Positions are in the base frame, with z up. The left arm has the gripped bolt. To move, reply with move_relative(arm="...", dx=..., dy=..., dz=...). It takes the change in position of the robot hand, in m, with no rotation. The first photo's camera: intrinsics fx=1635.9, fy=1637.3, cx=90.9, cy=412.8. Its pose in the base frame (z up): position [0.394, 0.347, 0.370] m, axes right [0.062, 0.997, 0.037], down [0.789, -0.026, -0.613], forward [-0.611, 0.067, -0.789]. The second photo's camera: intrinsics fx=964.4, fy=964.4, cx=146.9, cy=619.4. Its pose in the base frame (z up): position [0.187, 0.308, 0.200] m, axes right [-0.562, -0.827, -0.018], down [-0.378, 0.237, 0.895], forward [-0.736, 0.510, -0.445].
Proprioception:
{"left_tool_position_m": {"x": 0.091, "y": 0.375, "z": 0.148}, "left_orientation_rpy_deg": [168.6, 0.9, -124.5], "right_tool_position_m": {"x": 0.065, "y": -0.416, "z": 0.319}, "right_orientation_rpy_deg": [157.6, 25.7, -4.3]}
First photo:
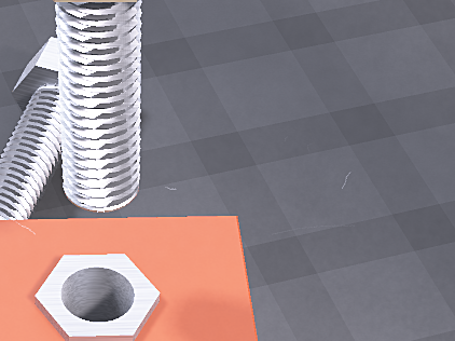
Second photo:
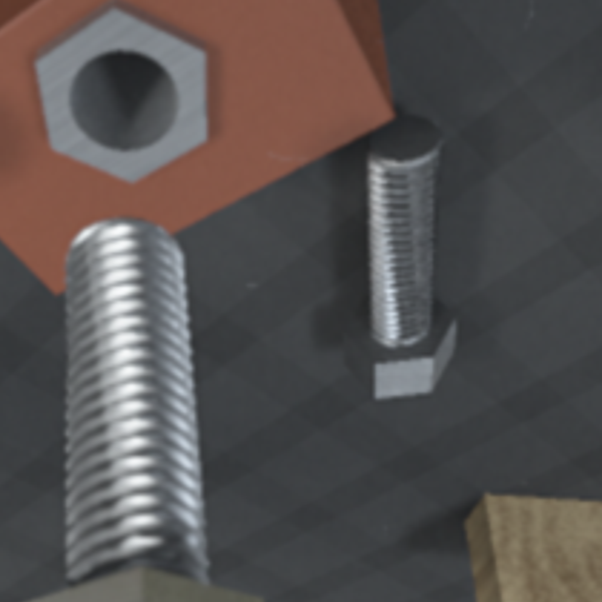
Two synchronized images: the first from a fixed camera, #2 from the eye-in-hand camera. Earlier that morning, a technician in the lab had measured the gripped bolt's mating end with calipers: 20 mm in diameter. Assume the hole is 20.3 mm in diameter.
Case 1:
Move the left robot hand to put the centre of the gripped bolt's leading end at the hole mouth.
move_relative(arm="left", dx=0.001, dy=0.001, dz=-0.039)
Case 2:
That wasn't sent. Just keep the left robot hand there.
move_relative(arm="left", dx=0.000, dy=0.000, dz=0.000)
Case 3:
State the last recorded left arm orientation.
[168.6, 0.9, -124.5]
